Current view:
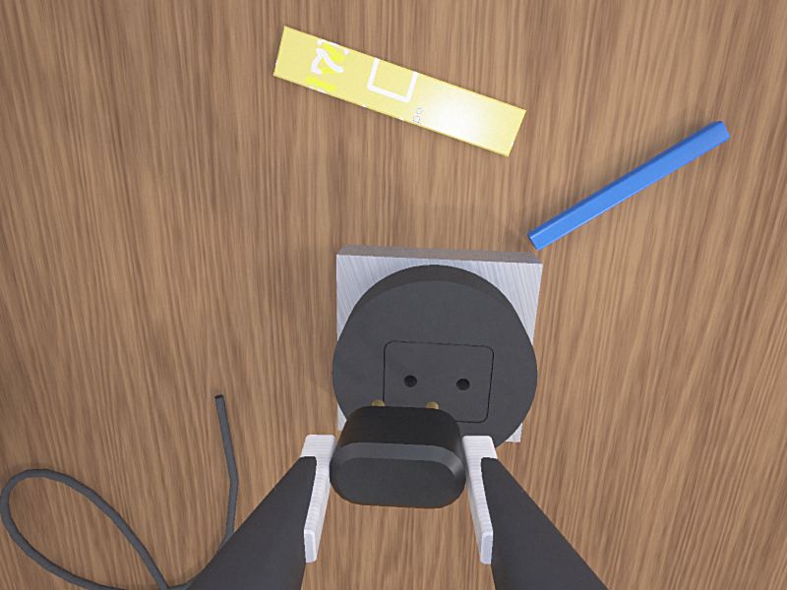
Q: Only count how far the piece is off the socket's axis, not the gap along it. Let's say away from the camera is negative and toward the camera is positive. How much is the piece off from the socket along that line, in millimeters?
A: -6 mm
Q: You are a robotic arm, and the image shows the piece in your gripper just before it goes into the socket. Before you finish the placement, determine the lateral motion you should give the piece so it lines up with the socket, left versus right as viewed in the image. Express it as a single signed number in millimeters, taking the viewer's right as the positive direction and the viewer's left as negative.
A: +11 mm
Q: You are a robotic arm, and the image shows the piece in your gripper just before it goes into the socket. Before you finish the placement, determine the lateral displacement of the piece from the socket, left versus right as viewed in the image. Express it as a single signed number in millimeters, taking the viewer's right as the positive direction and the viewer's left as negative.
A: -11 mm
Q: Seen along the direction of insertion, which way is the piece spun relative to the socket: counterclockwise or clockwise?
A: It's spun counterclockwise.
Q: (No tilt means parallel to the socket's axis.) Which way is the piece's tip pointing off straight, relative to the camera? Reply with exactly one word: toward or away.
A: away
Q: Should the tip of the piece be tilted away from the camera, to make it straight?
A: No
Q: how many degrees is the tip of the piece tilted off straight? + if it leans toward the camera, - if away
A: -7.3°
